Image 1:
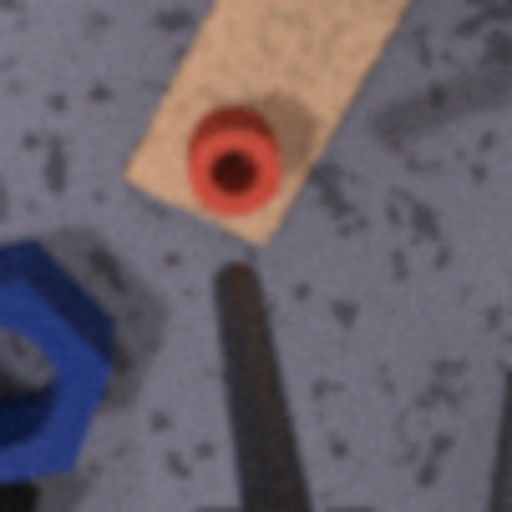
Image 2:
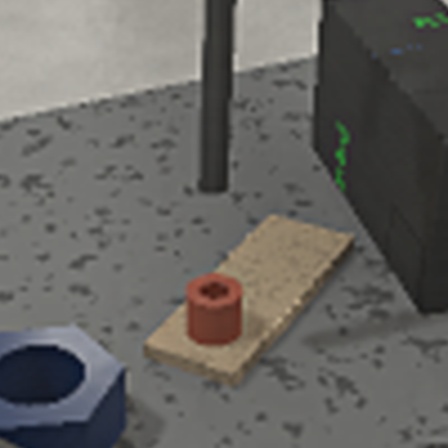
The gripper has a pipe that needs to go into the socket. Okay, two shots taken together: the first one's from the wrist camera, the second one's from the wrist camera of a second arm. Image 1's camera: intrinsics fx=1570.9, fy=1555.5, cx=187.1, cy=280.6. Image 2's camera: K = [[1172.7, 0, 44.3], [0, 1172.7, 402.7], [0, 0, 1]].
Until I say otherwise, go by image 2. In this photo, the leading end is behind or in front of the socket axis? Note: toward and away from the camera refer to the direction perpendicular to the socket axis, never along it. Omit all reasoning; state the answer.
In front

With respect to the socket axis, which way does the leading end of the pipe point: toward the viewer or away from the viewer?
Toward

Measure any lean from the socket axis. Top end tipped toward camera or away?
away
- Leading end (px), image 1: (236, 284)
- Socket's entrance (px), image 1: (234, 173)
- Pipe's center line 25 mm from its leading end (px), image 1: (246, 339)
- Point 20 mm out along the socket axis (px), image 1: (238, 217)
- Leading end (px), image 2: (212, 188)
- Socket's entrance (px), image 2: (214, 289)
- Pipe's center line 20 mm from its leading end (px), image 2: (215, 111)
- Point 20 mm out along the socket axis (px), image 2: (215, 226)
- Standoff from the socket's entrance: 34 mm
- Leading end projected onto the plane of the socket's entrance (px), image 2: (211, 300)
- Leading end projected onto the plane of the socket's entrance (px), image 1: (231, 202)
